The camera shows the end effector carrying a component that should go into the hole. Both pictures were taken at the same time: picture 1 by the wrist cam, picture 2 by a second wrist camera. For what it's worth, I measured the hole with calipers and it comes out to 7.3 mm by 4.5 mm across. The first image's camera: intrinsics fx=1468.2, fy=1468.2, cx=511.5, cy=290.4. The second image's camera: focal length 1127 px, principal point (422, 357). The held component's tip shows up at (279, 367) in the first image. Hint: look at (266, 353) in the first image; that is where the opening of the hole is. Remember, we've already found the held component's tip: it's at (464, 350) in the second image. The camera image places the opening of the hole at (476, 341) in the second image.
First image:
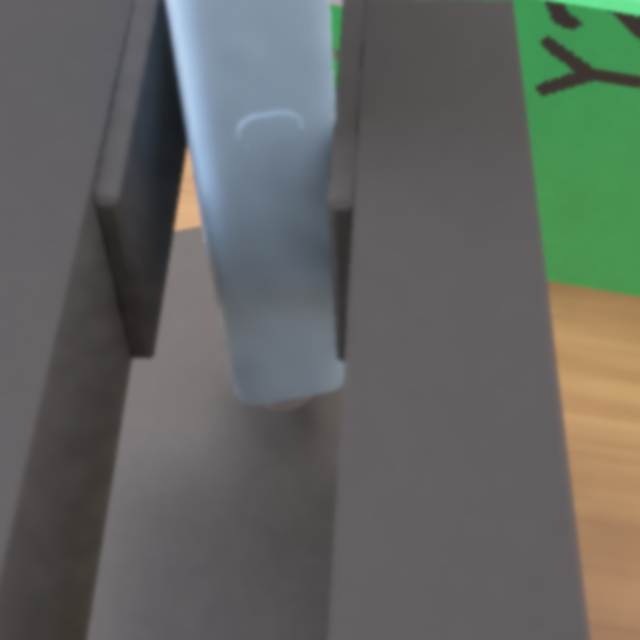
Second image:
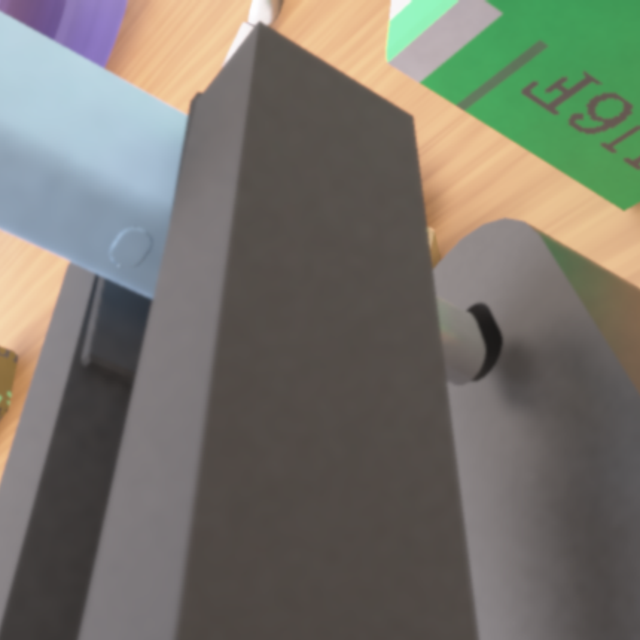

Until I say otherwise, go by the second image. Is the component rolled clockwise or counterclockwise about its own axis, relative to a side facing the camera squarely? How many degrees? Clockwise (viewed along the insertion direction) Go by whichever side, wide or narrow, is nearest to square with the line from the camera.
clockwise, 27.1 degrees
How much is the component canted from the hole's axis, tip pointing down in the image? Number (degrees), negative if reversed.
1.0
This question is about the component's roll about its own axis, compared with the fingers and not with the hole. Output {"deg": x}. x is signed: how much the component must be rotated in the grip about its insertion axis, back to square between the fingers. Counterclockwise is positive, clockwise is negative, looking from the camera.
{"deg": -14.3}
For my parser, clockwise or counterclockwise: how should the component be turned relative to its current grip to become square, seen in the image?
clockwise
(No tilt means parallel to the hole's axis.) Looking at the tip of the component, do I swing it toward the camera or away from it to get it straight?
Away
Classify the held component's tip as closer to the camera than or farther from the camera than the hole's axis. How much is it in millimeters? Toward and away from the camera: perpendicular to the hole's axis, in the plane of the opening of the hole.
closer, 2.7 mm
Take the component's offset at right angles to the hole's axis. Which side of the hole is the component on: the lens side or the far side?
the lens side
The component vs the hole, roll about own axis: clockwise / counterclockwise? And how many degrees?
clockwise, 3.2 degrees
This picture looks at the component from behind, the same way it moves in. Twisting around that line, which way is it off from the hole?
Clockwise.
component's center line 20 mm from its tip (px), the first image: (251, 112)
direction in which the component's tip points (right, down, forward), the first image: [-0.06, 0.64, 0.77]
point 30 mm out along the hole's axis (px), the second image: (97, 156)
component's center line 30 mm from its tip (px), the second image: (62, 147)
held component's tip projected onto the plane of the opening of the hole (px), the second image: (489, 362)
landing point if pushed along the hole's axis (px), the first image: (281, 390)
